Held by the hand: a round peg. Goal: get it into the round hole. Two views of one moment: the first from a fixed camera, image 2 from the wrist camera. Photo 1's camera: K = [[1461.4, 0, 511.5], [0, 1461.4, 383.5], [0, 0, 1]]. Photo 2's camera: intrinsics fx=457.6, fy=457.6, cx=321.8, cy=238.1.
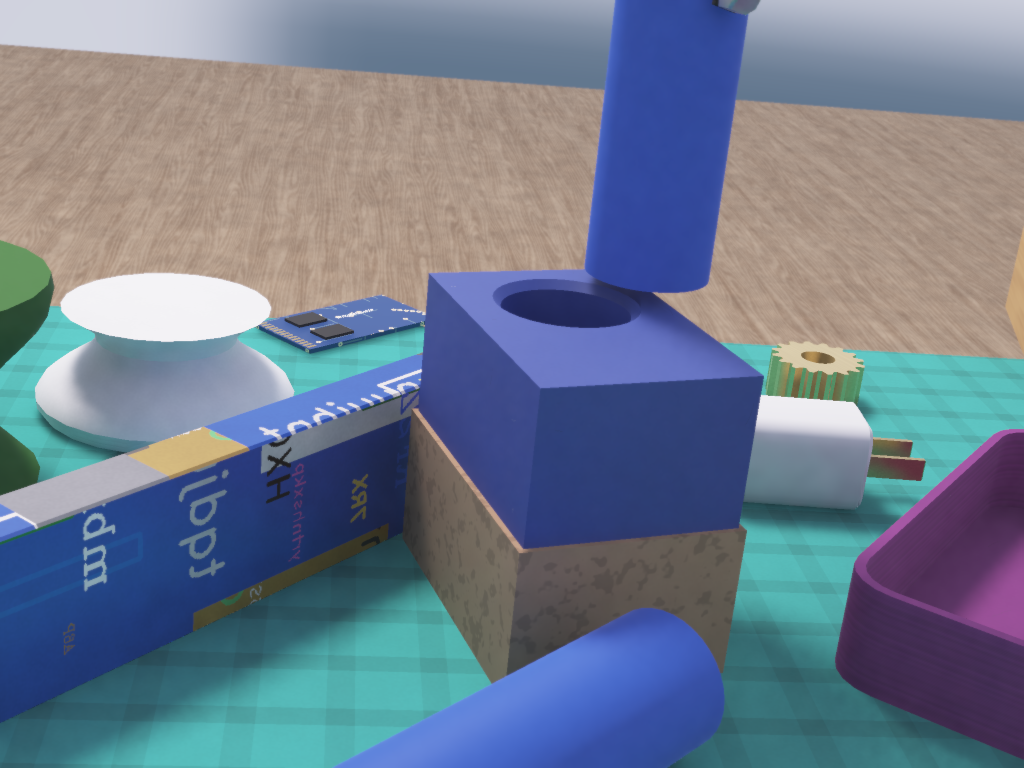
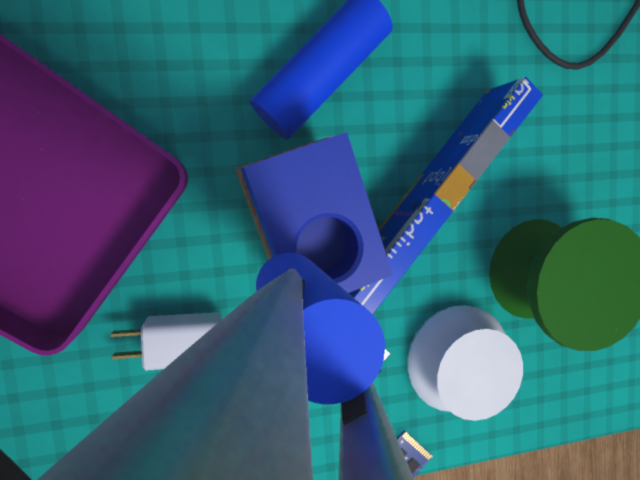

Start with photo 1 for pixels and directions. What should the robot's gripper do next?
Shift the round peg 17.5 mm left and 17.6 mm towards the camera. Then push it straight in.
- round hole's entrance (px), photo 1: (566, 302)
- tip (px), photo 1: (646, 272)
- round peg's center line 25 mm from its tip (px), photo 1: (660, 169)
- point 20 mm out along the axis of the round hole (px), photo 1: (576, 217)
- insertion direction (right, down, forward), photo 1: [-0.09, 0.93, 0.37]
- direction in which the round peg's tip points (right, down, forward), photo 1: [-0.09, 0.93, 0.37]
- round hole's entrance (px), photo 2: (328, 249)
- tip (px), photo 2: (288, 284)
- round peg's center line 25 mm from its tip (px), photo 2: (297, 298)
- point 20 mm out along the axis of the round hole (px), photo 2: (339, 255)
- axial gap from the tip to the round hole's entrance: 3.9 mm
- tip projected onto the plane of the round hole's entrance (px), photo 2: (287, 283)
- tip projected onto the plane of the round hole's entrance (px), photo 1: (644, 288)
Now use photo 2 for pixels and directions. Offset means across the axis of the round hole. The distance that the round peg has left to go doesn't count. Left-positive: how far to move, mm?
-19.5 mm
